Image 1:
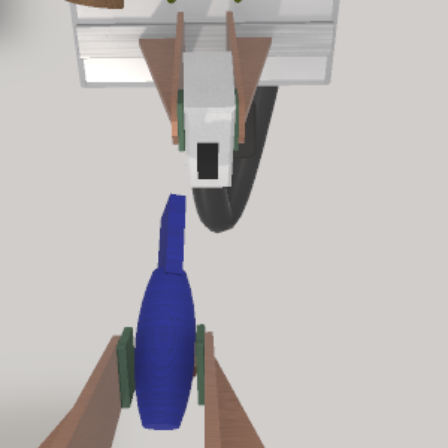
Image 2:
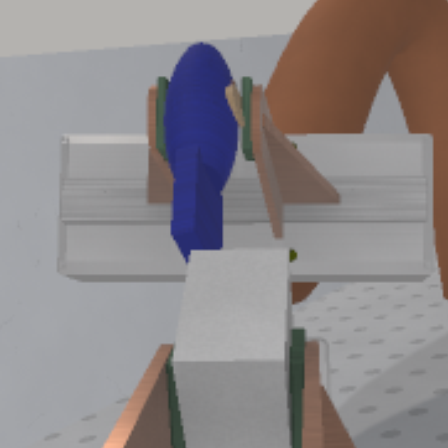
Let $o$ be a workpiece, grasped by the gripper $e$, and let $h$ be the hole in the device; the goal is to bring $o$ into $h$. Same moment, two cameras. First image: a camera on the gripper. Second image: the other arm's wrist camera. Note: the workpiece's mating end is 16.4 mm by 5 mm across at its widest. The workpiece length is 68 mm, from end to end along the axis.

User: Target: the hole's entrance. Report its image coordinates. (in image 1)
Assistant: [207, 161]
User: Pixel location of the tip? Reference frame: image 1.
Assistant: [173, 206]
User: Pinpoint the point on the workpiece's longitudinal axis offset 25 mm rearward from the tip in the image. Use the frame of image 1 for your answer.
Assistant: [169, 279]
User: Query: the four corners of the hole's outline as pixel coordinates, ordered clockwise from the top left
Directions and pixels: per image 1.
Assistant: [196, 142], [218, 142], [217, 178], [197, 179]
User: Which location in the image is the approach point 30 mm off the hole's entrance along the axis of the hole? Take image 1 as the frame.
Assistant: [210, 231]
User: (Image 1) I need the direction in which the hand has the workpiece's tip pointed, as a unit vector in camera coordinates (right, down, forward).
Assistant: [0.03, -0.93, 0.37]
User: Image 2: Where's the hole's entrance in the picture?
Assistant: [243, 312]
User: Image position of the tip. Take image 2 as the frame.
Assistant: [196, 258]
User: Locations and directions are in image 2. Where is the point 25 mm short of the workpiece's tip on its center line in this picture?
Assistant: [199, 176]
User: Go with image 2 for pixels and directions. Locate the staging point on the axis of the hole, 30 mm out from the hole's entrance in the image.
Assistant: [252, 214]
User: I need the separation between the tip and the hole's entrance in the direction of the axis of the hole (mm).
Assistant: 25.9
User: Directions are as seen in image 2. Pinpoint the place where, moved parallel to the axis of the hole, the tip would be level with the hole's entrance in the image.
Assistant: [182, 346]
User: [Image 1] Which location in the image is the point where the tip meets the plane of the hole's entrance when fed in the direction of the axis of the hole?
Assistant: [173, 146]
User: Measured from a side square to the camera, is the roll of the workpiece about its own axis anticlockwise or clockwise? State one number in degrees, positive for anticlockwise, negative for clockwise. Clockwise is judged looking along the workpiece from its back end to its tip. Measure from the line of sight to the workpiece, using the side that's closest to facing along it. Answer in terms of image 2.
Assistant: -22
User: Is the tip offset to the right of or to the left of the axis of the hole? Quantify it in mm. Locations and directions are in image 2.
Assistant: 10.1 mm left
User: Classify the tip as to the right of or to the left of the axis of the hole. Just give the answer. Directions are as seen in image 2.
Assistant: Left
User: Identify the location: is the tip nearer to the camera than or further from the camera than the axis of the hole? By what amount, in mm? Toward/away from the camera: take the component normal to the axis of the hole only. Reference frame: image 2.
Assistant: 10.0 mm further
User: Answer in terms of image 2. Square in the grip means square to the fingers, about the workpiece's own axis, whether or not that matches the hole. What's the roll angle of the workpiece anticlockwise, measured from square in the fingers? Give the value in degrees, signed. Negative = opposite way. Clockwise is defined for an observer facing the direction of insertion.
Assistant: -15
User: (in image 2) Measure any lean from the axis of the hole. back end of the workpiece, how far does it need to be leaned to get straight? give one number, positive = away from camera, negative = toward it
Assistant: +8°
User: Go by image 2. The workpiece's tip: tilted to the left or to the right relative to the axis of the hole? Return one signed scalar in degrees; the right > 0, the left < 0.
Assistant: 5
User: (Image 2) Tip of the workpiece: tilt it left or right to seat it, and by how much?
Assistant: Left by 5°
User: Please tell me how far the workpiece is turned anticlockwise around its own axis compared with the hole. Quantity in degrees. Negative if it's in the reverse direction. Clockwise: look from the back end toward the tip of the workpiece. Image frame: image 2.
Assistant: -14
